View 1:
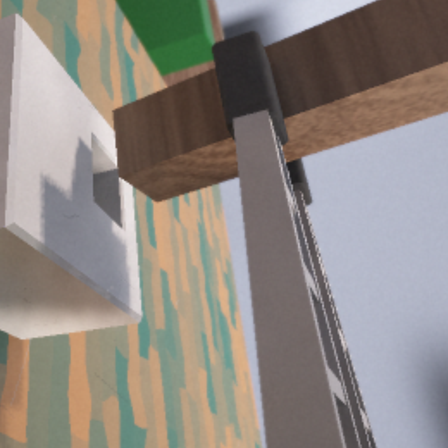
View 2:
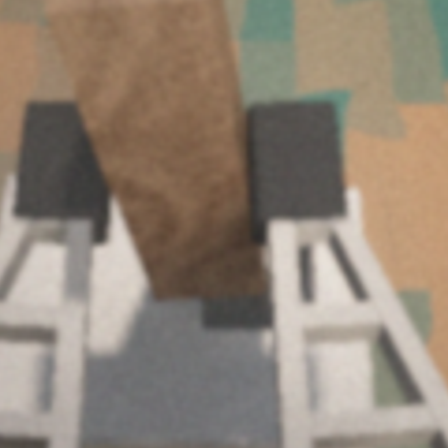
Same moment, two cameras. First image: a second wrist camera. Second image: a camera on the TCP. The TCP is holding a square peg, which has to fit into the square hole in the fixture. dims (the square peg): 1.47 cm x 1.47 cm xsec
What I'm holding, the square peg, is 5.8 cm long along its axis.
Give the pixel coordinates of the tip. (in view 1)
x=134, y=157
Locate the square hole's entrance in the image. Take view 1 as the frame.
x=108, y=182
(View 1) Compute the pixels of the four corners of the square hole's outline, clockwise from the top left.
x=92, y=134, x=120, y=167, x=124, y=229, x=94, y=199
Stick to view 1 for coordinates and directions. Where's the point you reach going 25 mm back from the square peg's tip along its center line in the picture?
x=257, y=112
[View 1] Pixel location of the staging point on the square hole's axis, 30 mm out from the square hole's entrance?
x=251, y=147
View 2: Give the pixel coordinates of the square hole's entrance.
x=257, y=281
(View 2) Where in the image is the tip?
x=209, y=250
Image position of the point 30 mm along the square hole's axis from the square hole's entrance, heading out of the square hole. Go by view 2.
x=272, y=168
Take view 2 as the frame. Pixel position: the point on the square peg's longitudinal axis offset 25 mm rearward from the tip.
x=181, y=149
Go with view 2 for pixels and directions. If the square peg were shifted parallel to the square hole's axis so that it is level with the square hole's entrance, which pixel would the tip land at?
x=208, y=279
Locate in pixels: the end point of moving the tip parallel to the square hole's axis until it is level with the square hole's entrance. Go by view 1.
x=95, y=167
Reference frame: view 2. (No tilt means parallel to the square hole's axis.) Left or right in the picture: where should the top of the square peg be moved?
Right
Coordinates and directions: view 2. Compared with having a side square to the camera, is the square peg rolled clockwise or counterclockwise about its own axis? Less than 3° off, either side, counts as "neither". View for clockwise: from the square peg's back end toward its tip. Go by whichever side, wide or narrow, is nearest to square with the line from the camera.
Clockwise
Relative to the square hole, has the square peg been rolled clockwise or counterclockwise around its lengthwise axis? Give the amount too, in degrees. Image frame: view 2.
2.7° counterclockwise
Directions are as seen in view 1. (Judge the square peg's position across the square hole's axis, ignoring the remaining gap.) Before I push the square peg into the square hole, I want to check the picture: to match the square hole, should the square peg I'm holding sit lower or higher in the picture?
lower
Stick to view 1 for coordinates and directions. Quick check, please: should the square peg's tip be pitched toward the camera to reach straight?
Yes
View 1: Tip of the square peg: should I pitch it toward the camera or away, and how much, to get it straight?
Toward, 7.3°
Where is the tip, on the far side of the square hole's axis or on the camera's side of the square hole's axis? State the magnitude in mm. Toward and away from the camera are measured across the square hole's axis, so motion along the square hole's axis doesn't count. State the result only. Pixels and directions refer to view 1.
5.8 mm to the camera's side
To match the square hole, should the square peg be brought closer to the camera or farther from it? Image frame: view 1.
Farther
